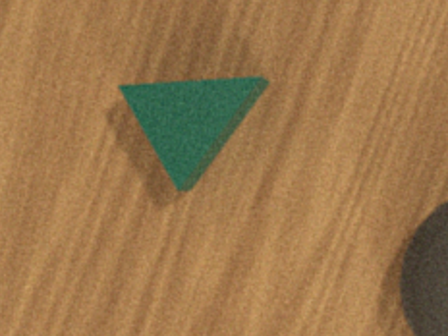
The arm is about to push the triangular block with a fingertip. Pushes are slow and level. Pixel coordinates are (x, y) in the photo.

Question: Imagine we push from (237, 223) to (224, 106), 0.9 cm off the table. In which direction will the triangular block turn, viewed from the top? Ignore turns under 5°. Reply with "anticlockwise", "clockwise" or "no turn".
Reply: anticlockwise
